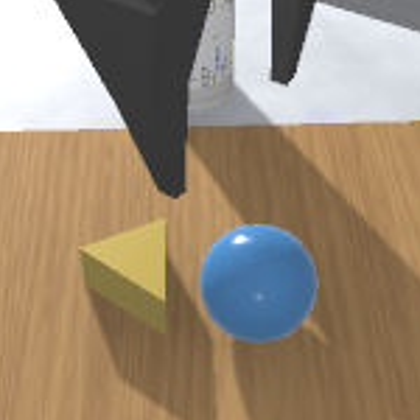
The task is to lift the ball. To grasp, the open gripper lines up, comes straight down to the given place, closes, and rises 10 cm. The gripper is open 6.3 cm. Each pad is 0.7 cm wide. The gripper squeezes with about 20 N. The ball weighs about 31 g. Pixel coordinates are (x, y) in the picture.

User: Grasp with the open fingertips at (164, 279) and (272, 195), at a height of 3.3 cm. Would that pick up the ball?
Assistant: No.
